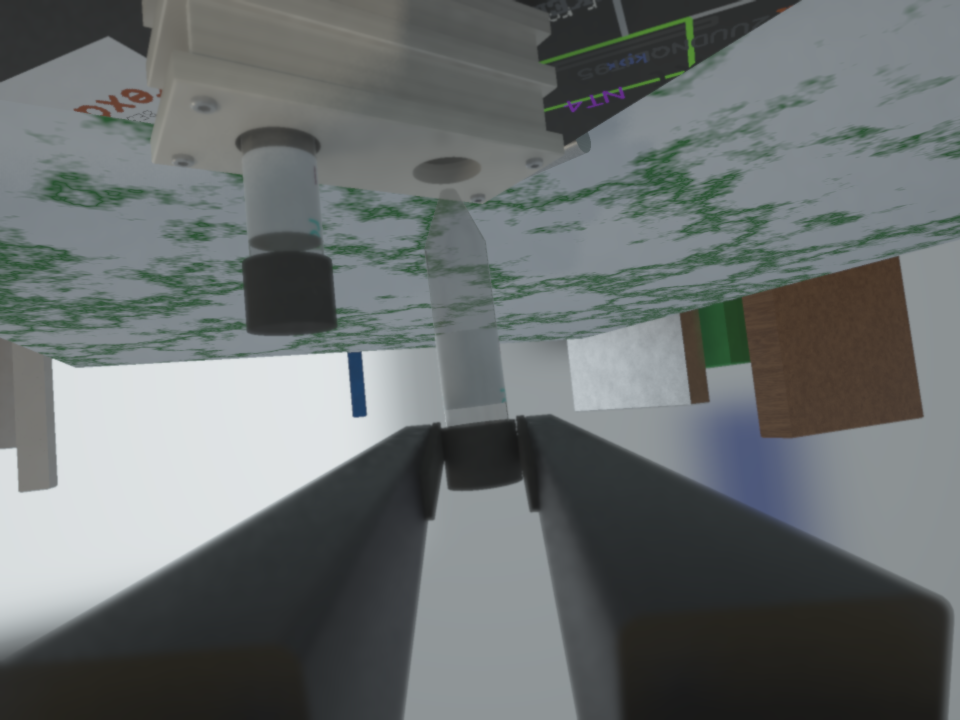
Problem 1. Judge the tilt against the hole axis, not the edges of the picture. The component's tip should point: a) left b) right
b
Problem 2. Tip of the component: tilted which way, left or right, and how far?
2° to the left
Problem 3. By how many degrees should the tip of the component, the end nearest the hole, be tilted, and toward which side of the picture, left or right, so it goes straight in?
2° to the right
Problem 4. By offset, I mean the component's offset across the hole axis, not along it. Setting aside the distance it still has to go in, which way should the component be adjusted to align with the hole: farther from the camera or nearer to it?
Farther
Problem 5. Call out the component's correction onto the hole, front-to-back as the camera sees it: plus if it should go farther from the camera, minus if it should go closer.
+4 mm
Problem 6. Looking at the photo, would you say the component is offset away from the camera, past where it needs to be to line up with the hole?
No
